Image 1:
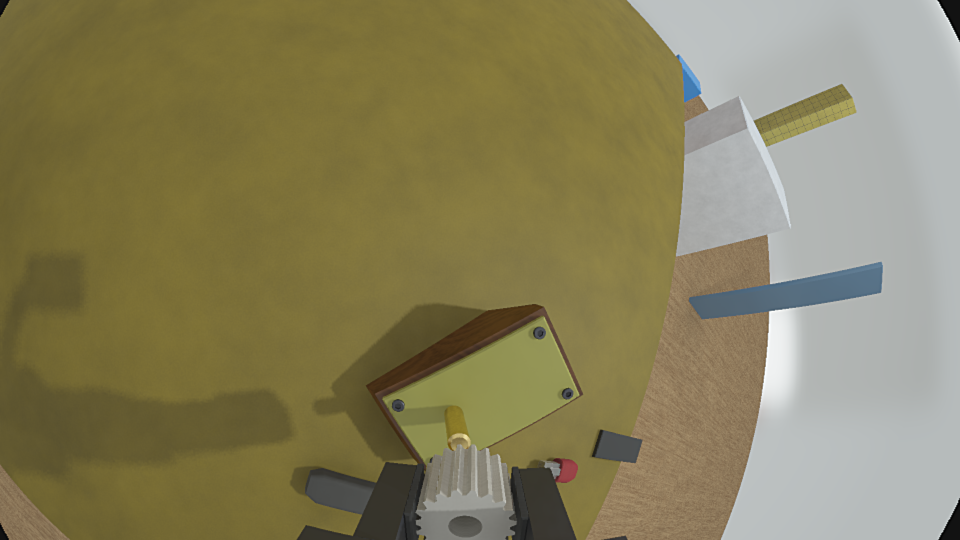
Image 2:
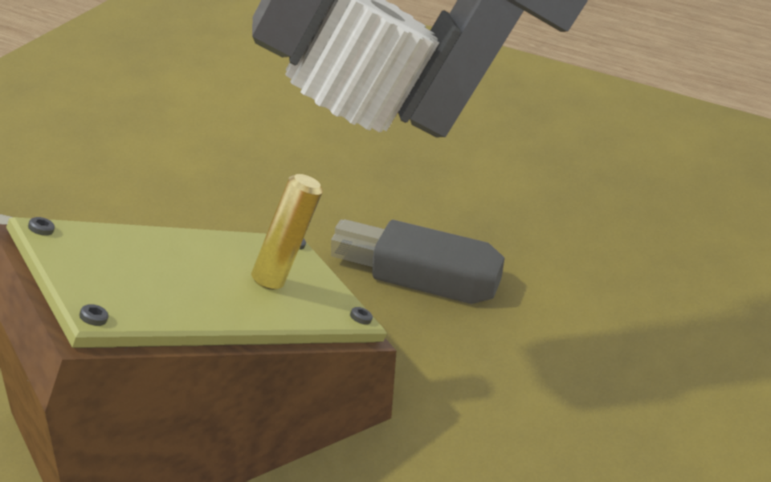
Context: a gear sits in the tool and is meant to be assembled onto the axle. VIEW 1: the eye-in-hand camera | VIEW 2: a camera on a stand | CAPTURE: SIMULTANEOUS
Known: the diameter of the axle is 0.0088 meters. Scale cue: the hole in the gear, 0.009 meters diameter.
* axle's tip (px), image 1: (459, 444)
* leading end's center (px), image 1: (467, 478)
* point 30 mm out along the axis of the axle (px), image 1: (468, 492)
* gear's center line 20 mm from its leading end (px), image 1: (465, 518)
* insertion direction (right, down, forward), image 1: [-0.13, -0.01, 0.99]
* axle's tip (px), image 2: (307, 180)
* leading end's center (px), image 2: (337, 99)
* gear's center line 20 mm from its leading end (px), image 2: (380, 24)
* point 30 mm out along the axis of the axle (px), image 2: (353, 66)
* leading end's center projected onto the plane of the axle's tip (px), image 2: (305, 178)
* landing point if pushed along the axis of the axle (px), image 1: (460, 446)
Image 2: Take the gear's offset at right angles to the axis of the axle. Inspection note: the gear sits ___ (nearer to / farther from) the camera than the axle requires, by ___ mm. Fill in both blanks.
Farther from, 1 mm
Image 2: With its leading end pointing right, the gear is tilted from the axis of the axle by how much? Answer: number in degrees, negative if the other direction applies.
-7
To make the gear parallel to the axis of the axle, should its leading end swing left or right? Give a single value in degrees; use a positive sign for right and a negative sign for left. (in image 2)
+7
